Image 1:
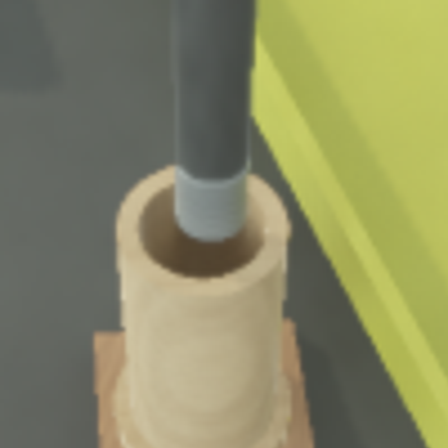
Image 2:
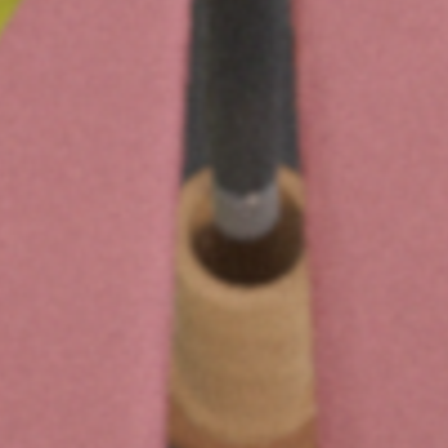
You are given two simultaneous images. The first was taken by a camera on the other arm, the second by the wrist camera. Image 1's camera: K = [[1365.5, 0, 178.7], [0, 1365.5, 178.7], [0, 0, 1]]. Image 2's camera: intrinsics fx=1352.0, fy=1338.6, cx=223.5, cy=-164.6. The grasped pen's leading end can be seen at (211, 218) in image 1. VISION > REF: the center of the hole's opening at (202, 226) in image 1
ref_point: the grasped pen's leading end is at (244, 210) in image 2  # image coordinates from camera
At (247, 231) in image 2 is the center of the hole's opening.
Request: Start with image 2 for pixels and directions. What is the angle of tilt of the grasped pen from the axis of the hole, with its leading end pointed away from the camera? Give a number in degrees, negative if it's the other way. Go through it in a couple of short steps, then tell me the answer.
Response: If it were straight, the grasped pen would be seen about 27° from end-on
It's seen about 27° from end-on
Its rear end leans 27 - 27 = 0°
Final answer: 0
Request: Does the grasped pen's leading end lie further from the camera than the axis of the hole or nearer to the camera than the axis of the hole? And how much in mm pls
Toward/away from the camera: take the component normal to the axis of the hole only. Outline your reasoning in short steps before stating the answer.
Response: Image 2: leading end at (244, 210), hole at (247, 231)
Image 1: leading end at (211, 218), hole at (202, 226)
Let g be the gap along the axis, d the offset away from image 2's camera, and s the offset to the right in image 2
s ≈ -0.3 mm
In image 2 it looks 2.3 mm out along the axis: 0.44 g + 0.9 d = 2.3
In image 1 it looks 0.9 mm out along the axis: 0.63 g - 0.66 d - 0.42 s = 0.9
Solving: g = 2.6 mm, d = 1.3 mm
Final answer: Further, 1.3 mm
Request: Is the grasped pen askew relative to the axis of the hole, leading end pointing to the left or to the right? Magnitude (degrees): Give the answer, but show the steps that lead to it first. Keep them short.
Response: Leading end at (244, 210)
30 mm back along its center line: (243, 67)
If it were straight, that would be at (245, 67)
The difference has a component of 2.1 px to the left
At about 10.29 px/mm, that's 2.1 / 10.29 = 0.2 mm
Its rear end leans asin(0.2 / 30) = 0° that way
Final answer: 0°
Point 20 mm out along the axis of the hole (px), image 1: (202, 96)
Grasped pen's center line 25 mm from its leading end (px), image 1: (214, 45)
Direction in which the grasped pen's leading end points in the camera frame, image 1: [0.01, 0.66, 0.75]
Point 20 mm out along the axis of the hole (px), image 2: (248, 143)
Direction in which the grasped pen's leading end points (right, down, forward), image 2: [0.02, 0.68, 0.74]
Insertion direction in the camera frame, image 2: [0.01, 0.68, 0.74]
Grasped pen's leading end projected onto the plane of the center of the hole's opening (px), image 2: (244, 221)
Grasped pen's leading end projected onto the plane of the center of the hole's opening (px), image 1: (211, 233)
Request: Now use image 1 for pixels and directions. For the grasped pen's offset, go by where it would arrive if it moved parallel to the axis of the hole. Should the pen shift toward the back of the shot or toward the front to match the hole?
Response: Toward the back
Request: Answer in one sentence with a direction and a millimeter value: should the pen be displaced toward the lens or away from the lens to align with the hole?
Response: It should be displaced 0.9 mm away from the lens.
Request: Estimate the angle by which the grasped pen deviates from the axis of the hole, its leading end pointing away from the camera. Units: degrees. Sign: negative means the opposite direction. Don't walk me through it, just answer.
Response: 0
